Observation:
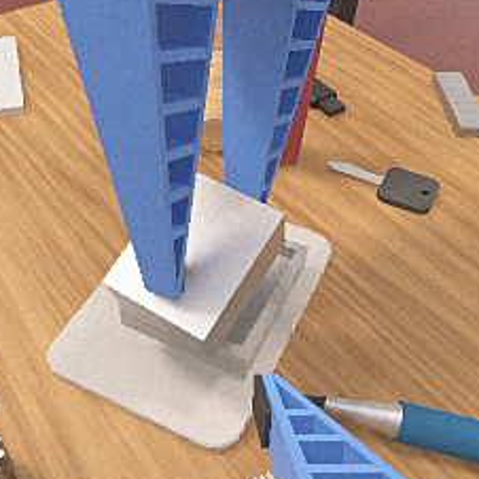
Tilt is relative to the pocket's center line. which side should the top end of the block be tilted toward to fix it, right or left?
right
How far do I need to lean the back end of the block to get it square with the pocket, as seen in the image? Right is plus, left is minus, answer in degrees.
9°
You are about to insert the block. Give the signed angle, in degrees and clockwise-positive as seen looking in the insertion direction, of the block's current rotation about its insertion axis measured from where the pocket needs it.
+7°
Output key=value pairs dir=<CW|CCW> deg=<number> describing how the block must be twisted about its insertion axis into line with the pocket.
dir=CCW deg=7
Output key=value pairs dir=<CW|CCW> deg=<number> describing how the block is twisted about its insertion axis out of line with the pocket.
dir=CW deg=7
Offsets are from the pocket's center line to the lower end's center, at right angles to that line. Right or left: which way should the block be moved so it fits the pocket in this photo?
right
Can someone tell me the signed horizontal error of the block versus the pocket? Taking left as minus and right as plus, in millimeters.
-6 mm
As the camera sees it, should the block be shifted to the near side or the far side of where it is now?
the far side
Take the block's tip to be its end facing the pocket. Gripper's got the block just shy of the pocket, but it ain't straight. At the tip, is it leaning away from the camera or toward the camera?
Away
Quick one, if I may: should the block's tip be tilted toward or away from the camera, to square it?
Toward
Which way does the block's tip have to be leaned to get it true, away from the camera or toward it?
Toward
